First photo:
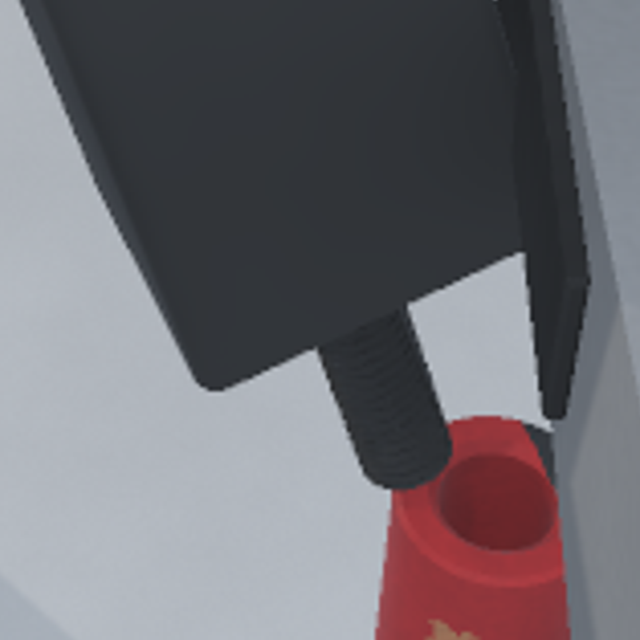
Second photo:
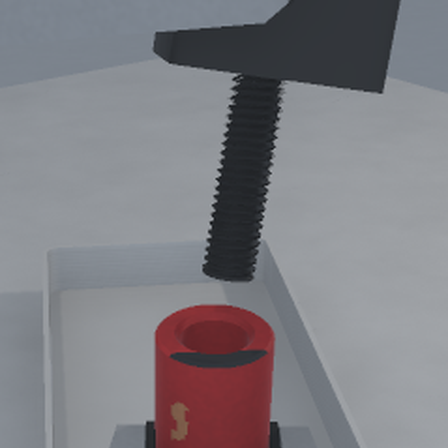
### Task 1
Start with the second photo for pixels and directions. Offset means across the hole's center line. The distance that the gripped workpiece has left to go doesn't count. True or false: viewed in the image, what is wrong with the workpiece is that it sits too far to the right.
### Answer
True
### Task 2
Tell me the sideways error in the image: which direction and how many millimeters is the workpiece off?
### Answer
Right, 1 mm
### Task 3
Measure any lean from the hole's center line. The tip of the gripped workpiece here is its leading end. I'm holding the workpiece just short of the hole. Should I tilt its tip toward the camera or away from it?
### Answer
Away from the camera.
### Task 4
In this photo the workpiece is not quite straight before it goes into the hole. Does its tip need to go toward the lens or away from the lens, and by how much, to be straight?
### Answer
Away from the lens, 16.6°
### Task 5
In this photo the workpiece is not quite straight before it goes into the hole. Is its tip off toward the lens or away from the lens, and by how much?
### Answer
Toward the lens, 16.6°
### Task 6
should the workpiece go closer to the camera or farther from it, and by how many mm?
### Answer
closer to the camera, 6 mm
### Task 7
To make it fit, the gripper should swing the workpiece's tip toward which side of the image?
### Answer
Right
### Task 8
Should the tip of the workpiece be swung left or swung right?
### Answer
It should be swung right.
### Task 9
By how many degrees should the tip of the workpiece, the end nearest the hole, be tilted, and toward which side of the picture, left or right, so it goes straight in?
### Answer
7.3° to the right
